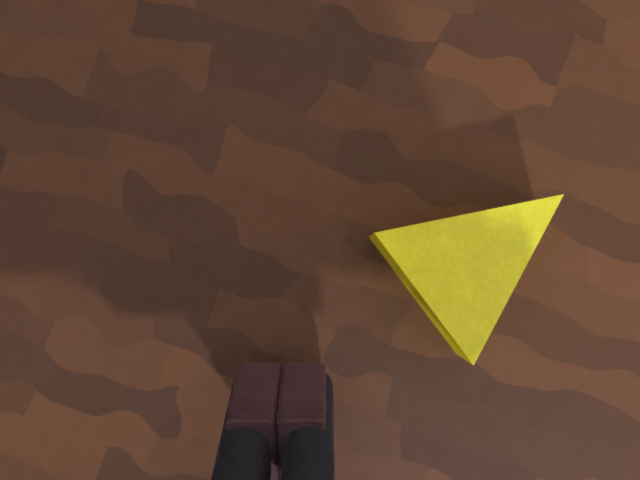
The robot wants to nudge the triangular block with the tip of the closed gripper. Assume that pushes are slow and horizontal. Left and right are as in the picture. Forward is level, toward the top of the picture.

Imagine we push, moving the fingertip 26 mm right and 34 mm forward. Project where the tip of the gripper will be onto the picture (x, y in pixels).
[409, 233]

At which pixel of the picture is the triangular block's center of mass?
[461, 263]

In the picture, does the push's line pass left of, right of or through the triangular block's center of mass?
Left of it

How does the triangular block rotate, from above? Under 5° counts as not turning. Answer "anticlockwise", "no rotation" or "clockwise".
clockwise

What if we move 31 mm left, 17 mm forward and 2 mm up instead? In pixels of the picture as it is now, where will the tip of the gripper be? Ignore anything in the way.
[133, 313]
